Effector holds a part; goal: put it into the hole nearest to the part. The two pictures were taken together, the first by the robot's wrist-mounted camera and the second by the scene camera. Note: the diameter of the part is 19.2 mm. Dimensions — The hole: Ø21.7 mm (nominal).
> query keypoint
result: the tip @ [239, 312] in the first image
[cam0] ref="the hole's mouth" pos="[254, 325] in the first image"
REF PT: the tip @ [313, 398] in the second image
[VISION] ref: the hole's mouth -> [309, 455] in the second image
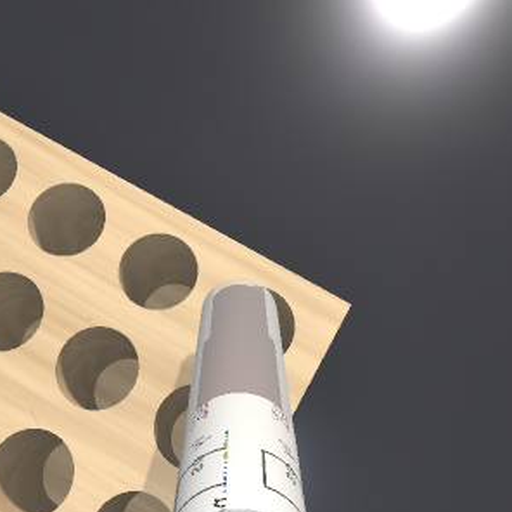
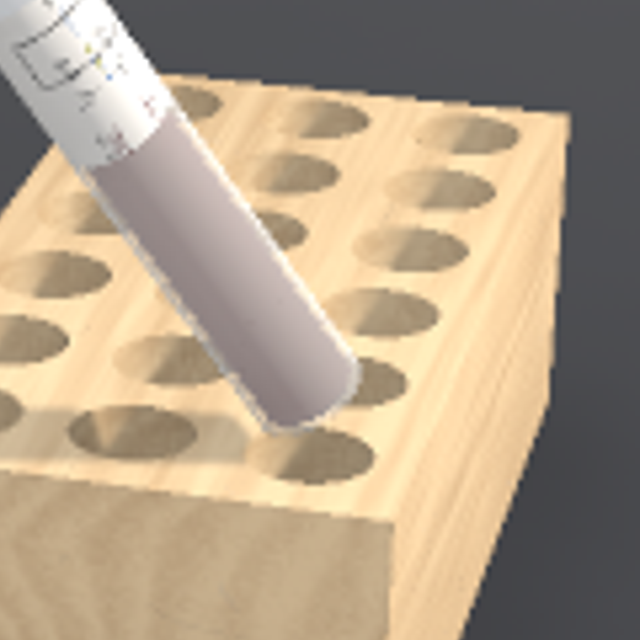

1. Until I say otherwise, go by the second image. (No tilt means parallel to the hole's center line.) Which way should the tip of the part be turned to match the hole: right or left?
Left
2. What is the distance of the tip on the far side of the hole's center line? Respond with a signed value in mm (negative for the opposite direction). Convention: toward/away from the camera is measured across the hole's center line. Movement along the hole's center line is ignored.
4.4
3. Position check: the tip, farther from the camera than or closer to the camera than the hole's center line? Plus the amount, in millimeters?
Farther, 4.4 mm
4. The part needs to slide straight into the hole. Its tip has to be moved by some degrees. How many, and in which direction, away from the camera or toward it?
12 degrees, toward the camera.
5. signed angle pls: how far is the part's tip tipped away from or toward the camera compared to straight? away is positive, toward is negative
+12°
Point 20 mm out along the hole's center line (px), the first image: [256, 308]
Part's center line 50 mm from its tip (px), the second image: [155, 179]
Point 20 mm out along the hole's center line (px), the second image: [313, 344]
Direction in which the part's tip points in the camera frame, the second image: [0.56, 0.70, 0.44]
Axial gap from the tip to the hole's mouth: 8.3 mm
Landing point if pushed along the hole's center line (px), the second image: [311, 443]
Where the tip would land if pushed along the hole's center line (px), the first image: [238, 319]
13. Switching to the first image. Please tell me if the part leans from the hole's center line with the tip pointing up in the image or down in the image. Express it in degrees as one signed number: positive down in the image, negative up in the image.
-34
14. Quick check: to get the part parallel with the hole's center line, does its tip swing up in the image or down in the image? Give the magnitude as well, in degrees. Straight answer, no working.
Down, 34 degrees
